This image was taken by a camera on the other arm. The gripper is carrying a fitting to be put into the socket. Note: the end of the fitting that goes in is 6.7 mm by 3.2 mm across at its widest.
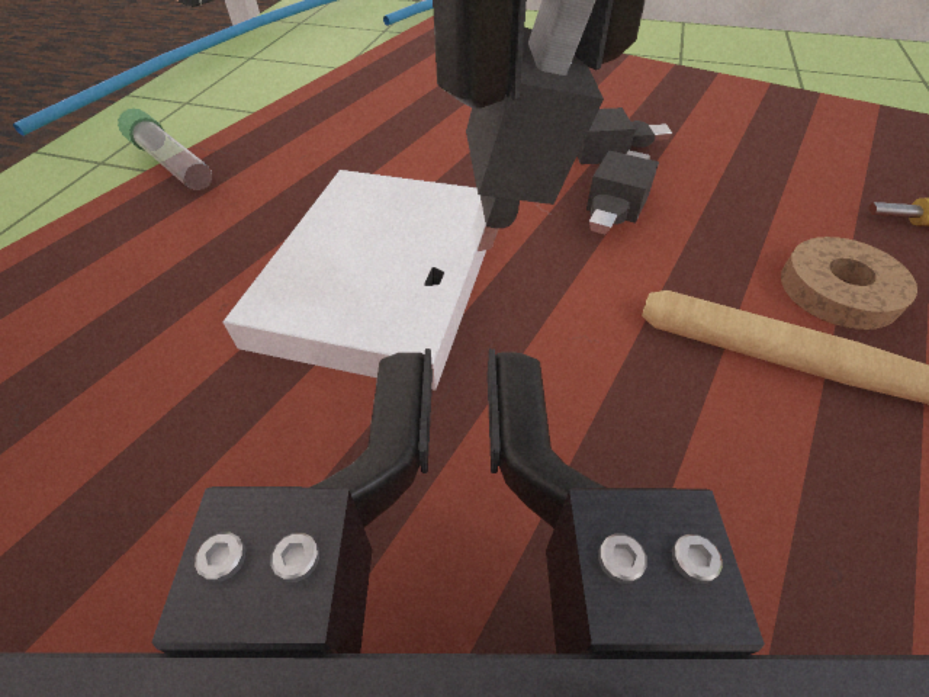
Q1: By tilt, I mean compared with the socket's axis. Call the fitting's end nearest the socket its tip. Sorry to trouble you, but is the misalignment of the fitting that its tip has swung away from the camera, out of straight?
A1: Yes
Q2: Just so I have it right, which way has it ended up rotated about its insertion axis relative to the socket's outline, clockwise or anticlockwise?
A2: Anticlockwise
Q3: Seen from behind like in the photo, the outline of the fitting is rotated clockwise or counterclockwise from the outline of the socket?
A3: counterclockwise
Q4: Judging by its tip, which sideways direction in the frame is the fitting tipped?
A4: Left
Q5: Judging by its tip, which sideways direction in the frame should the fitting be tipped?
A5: Right
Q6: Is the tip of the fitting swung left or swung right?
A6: It's swung left.
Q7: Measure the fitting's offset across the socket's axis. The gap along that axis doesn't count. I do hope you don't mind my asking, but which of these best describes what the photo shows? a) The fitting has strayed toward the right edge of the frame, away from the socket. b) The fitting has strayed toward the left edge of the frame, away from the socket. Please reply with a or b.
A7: a
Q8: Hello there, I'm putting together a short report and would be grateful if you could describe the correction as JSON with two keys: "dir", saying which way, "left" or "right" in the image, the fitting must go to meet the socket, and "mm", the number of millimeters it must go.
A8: {"dir": "left", "mm": 10}
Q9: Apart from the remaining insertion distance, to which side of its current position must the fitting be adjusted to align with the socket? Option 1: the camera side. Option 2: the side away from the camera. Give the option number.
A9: 2
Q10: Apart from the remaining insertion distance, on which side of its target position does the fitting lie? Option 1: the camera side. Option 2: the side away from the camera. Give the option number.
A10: 1
